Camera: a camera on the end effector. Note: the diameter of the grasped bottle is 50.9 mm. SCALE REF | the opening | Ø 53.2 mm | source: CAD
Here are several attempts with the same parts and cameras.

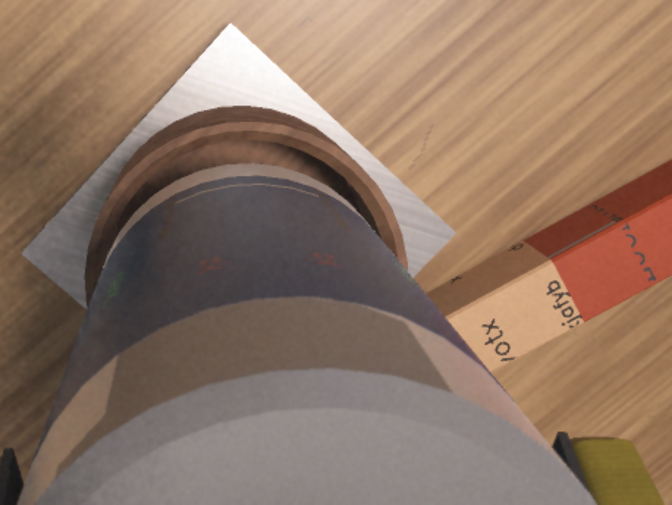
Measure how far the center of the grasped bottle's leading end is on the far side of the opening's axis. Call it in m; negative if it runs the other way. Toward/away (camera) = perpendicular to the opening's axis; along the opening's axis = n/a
0.000
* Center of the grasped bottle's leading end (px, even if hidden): (245, 305)
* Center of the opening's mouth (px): (246, 282)

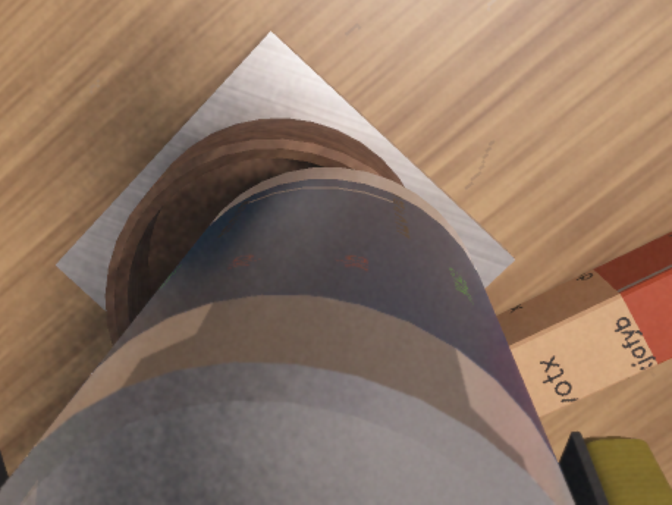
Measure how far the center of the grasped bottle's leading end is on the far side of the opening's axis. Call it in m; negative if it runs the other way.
-0.001
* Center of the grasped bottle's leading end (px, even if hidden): (329, 310)
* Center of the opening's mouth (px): (273, 308)

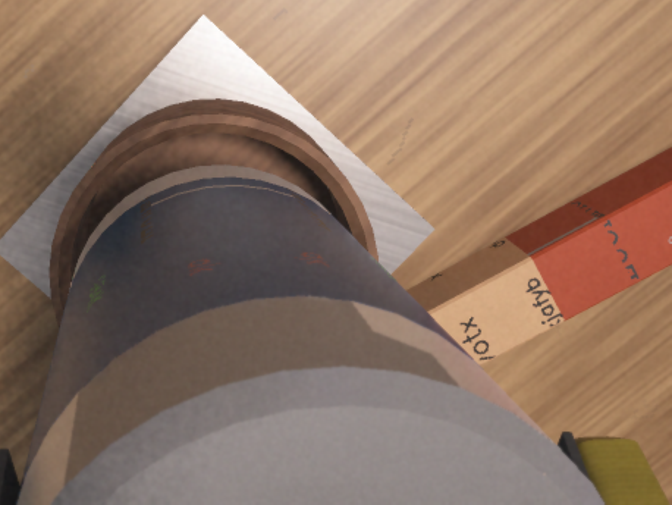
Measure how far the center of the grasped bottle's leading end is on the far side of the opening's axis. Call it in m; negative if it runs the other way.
+0.003
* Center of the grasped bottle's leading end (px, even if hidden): (216, 307)
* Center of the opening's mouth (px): (214, 278)

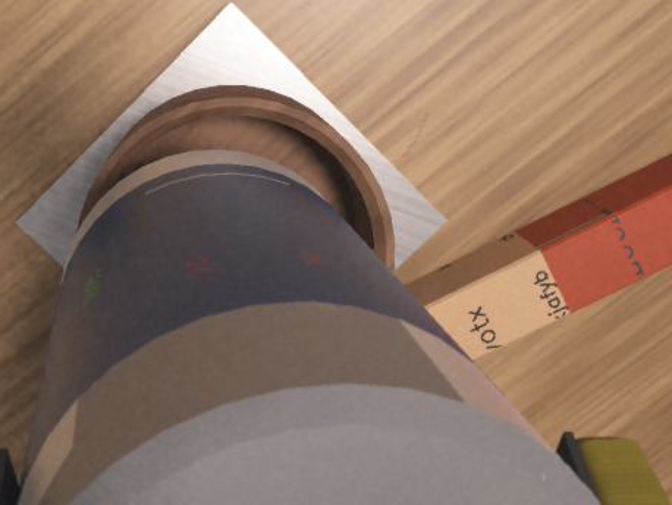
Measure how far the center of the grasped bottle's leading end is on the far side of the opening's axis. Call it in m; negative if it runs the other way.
+0.002
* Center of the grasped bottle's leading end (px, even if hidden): (210, 291)
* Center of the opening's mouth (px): (235, 256)

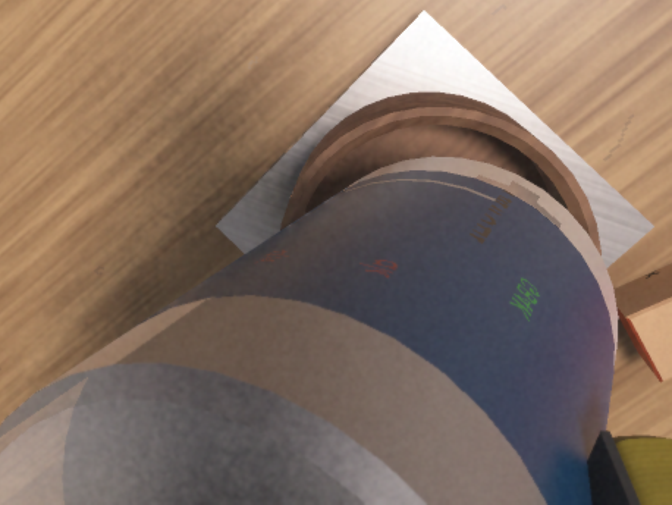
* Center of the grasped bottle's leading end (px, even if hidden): (449, 305)
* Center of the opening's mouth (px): (434, 263)

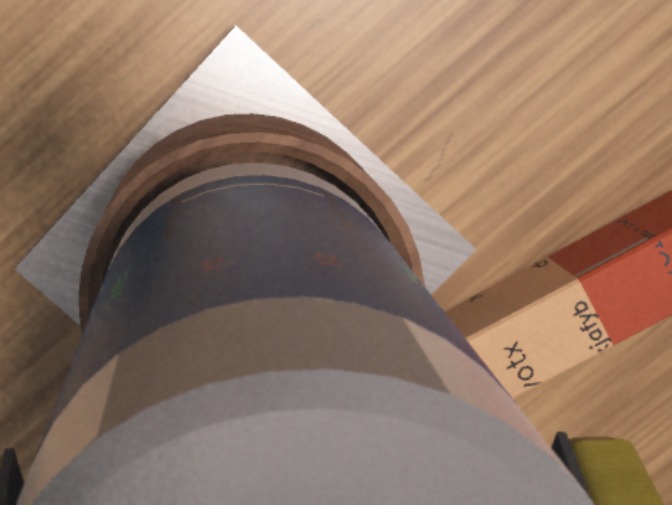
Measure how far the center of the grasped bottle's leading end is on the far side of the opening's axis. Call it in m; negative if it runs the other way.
0.000
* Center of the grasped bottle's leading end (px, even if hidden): (251, 304)
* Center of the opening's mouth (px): (251, 304)
